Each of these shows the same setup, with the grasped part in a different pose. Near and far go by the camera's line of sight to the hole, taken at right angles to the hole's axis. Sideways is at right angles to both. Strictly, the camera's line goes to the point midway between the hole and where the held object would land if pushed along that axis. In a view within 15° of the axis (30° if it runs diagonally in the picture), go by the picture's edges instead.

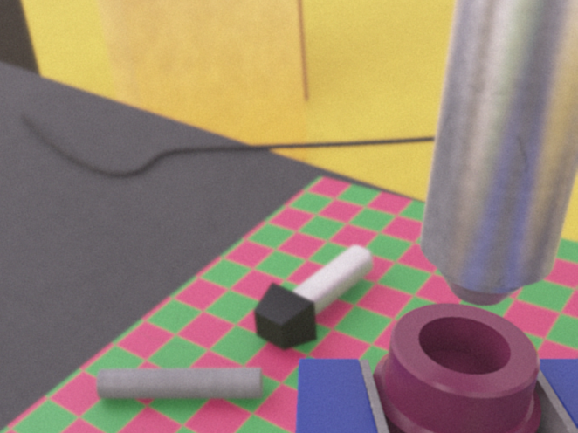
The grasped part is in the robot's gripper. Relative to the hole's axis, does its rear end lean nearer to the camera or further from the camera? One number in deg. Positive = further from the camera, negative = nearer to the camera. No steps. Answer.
0
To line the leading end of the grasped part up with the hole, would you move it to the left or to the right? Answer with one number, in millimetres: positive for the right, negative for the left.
0
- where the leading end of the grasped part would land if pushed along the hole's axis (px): (467, 337)
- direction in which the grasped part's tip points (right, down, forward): [0.00, 0.87, 0.49]

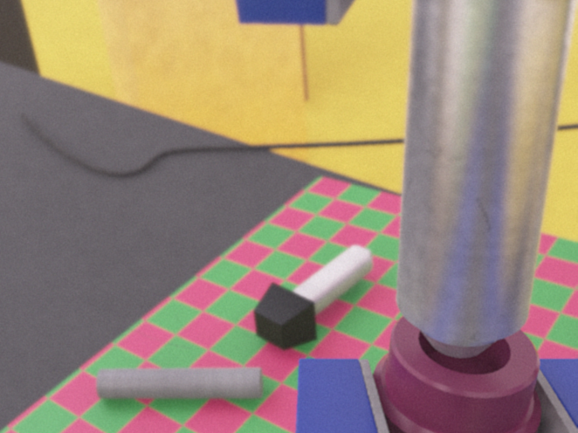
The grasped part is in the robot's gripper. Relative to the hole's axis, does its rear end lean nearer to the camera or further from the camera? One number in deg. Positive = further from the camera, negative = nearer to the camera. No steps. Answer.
0
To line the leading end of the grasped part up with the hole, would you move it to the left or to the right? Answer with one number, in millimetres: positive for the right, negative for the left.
+1
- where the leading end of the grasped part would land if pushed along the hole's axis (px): (455, 349)
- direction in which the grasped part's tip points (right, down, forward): [0.06, 0.88, 0.47]
